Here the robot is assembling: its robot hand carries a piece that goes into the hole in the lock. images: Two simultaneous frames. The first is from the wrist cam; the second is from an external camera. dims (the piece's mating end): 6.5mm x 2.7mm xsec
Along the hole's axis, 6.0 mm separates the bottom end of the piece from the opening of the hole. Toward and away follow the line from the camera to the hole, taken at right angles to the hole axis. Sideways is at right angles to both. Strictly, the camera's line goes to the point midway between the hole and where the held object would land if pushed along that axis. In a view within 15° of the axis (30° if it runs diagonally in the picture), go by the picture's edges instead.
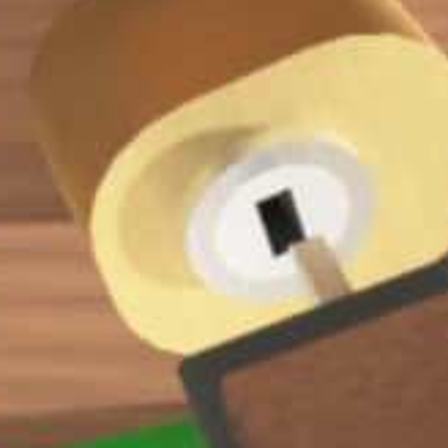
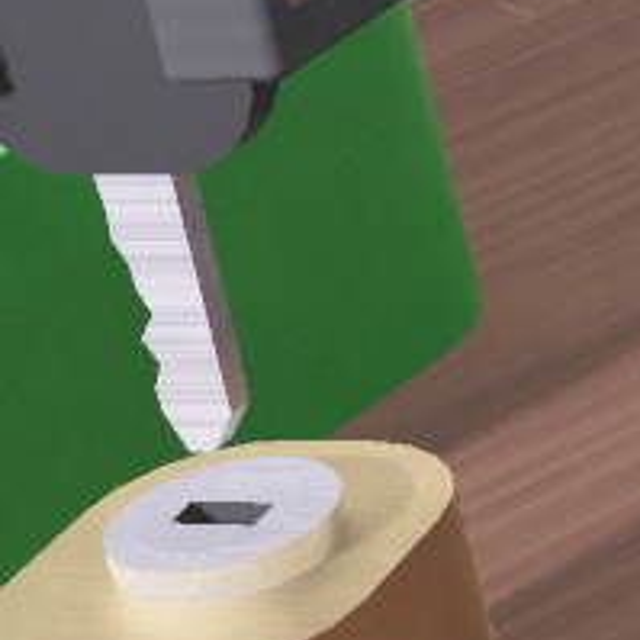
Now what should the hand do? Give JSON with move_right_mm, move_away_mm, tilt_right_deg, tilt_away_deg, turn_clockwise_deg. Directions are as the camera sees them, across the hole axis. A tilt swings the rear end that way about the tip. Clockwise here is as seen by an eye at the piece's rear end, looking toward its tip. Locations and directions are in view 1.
{"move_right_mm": -0.6, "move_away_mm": 1.0, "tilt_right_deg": 3, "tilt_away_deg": 1, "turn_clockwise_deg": 0}
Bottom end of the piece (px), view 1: (305, 248)
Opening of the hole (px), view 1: (281, 223)
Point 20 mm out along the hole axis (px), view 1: (362, 350)
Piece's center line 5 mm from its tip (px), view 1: (323, 281)
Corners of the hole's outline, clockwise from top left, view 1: (253, 202), (290, 186), (308, 244), (273, 259)
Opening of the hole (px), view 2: (223, 513)
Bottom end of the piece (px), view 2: (211, 443)
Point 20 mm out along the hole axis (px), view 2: (149, 266)
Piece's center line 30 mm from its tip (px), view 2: (110, 47)
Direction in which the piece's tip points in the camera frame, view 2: [0.13, 0.89, 0.43]
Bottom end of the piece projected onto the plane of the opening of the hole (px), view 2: (232, 516)
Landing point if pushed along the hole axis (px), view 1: (282, 213)
